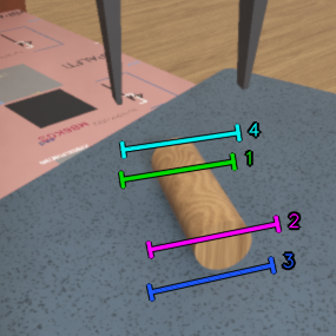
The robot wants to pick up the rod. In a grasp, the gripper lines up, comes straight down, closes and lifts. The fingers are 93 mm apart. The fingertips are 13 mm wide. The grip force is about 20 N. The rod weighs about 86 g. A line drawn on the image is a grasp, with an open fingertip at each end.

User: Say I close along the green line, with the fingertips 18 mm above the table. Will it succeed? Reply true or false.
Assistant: true
